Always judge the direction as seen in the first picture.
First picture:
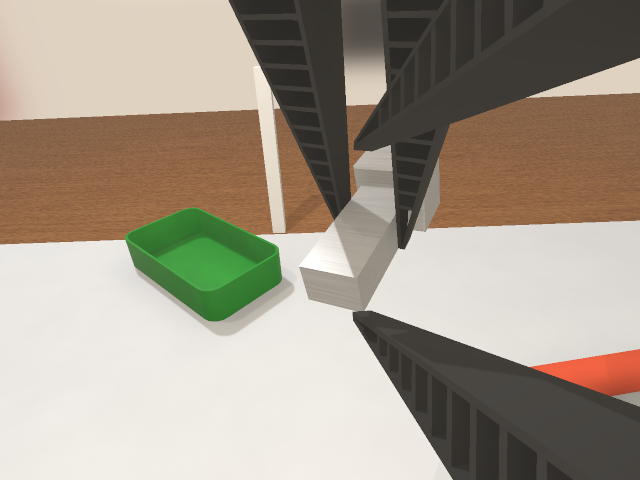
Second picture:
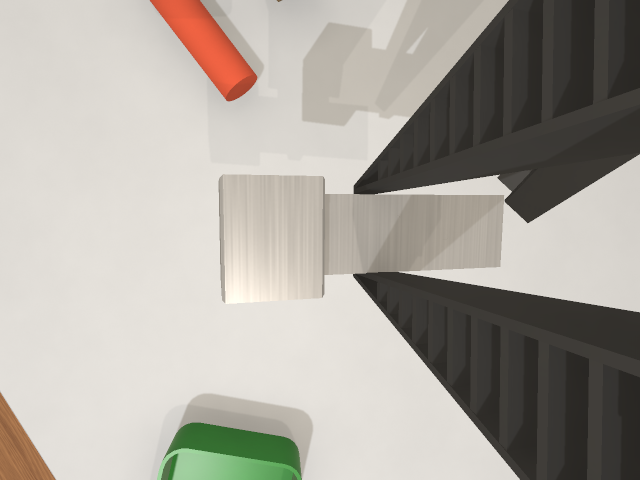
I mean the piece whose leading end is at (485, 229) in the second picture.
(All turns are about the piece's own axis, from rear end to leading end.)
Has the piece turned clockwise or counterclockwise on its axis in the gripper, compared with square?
Counterclockwise
